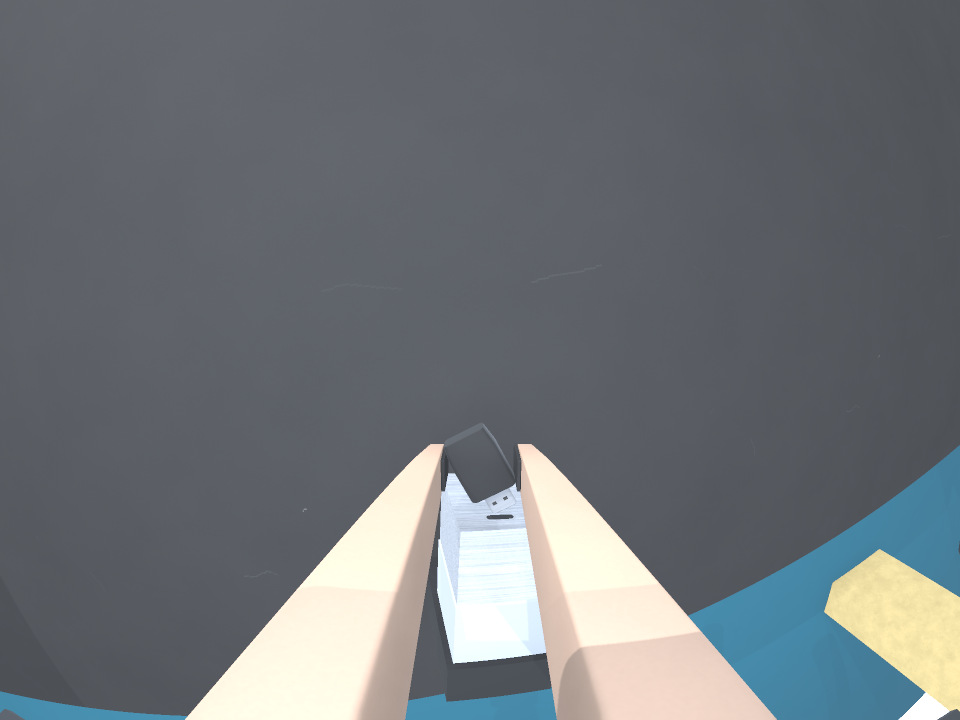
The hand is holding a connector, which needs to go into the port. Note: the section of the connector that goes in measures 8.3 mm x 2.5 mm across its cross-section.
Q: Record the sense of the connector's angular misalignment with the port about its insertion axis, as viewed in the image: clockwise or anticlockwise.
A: clockwise
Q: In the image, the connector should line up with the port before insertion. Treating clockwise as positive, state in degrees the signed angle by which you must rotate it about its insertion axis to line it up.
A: -11°
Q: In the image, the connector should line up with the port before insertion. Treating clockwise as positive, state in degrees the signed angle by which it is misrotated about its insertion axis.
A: +11°
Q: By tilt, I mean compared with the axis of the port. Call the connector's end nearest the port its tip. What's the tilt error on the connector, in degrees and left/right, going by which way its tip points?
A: 31° right
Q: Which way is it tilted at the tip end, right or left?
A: right
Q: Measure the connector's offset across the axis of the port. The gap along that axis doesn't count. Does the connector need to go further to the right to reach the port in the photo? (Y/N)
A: N
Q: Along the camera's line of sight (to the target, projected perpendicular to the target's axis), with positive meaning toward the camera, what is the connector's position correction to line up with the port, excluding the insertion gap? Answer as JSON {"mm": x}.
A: {"mm": -3.5}
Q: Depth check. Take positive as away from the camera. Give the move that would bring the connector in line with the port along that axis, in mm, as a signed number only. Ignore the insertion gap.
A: +3.5
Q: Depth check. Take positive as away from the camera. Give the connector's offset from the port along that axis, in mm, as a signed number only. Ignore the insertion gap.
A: -3.5
